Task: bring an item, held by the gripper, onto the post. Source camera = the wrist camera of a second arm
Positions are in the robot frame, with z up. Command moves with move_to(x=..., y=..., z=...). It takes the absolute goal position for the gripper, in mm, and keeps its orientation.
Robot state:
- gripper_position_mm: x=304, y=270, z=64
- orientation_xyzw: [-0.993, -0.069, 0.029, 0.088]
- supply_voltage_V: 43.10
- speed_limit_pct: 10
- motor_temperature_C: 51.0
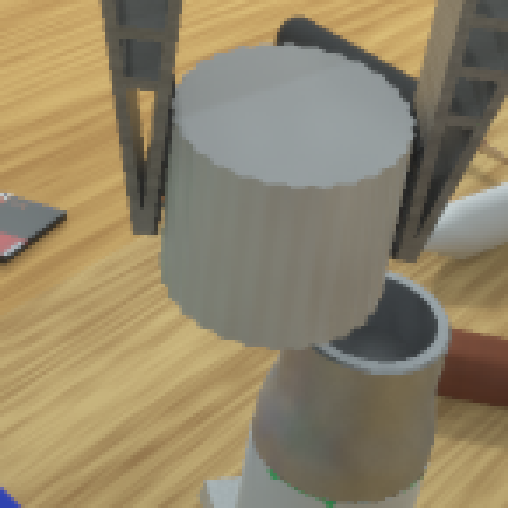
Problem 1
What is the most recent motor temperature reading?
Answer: 51.0 C
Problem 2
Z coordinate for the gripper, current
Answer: 64
